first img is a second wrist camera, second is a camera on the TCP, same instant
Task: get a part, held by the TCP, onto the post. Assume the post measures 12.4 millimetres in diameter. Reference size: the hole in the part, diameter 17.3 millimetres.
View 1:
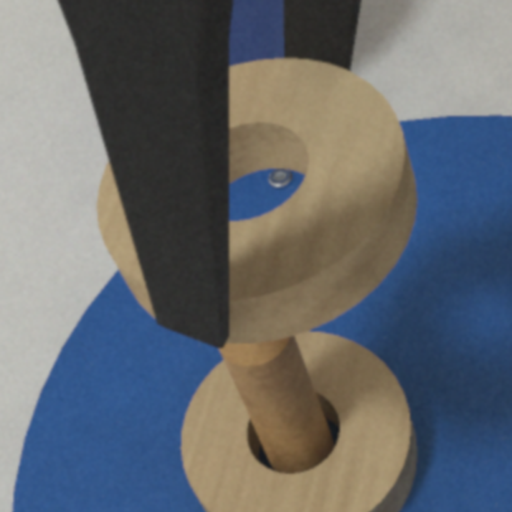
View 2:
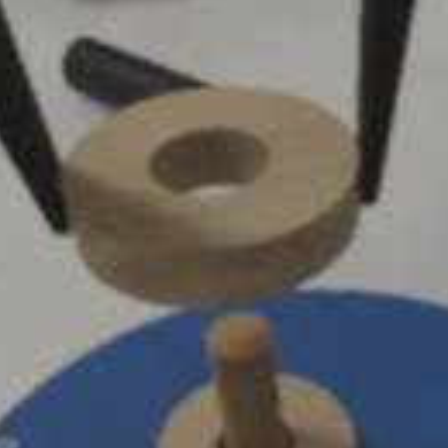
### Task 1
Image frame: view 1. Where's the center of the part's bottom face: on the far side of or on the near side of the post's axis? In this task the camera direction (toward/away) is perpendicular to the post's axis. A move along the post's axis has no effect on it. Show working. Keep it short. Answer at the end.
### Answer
View 1: leading end at [263, 215], post at [253, 333]
View 2: leading end at [218, 218], post at [239, 335]
Let g be the gap along the axis, d the offset away from view 1's camera, and s the offset to the right in view 1
s ≈ 7.8 mm
In view 1 it looks 14.3 mm out along the axis: 0.58 g + 0.81 d - 0.03 s = 14.3
In view 2 it looks -0.7 mm across the axis (right is positive): 0.81 d + 0.59 s = -0.7
Solving: g = 34.2 mm, d = -6.5 mm
=> Near side

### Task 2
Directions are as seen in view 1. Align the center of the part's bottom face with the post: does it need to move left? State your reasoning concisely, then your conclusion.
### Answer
Leading end at [263, 215], post at [253, 333]
Gap along the axis ≈ 34.1 mm
Pushed straight on, it lands at [310, 347]
Its miss has a component of 48.3 px right
Scale that way ≈ 6.22 px/mm
Offset = 48.3 / 6.22 = 7.8 mm
=> Yes

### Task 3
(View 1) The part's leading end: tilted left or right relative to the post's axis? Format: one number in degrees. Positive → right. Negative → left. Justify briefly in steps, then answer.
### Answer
Leading end at [263, 215]
10 mm back along its center line: [244, 168]
If it were straight, that would be at [247, 169]
The difference has a component of 2.6 px left
At about 7.55 px/mm, that's 2.6 / 7.55 = 0.3 mm
Its upper end leans asin(0.3 / 10) = 2° that way, so its leading end points right
=> 2
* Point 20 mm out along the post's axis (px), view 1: [223, 261]
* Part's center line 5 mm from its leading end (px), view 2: [213, 189]
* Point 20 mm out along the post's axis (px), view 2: [227, 250]
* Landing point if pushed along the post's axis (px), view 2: [241, 375]

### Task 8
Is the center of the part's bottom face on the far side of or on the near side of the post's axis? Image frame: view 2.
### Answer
Near side

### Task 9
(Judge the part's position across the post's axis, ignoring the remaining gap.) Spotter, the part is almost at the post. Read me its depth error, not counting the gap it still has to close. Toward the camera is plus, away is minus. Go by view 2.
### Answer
+10.1 mm
